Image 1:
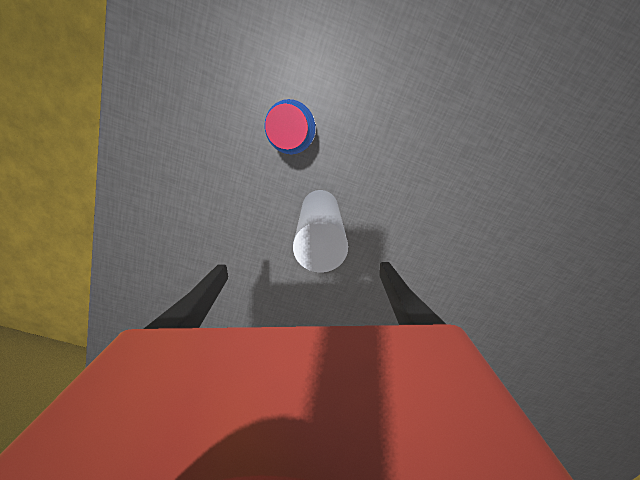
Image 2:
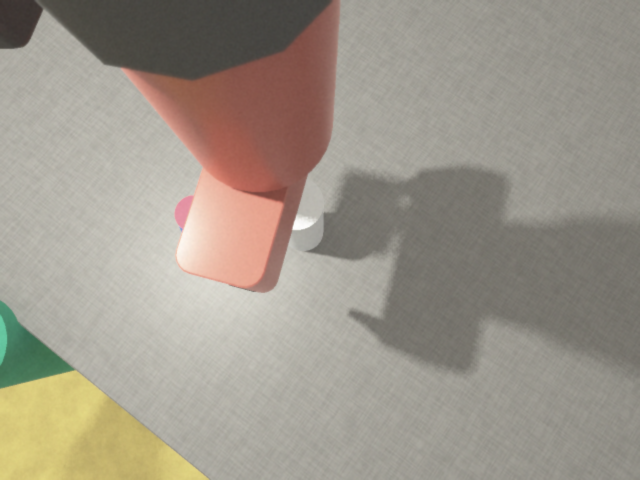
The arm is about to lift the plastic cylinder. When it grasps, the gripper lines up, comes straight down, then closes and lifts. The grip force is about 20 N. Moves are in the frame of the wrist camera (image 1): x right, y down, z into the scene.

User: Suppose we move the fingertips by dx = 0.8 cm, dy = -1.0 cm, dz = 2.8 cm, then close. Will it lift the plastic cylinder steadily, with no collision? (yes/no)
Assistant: no

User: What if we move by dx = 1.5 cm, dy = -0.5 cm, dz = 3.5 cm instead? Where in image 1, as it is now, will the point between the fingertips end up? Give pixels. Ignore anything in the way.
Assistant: (328, 256)

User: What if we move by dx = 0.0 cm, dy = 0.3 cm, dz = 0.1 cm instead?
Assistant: (303, 275)

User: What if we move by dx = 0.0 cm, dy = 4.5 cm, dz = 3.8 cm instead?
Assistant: (306, 328)

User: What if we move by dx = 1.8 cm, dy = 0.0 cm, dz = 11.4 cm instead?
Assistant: (329, 257)
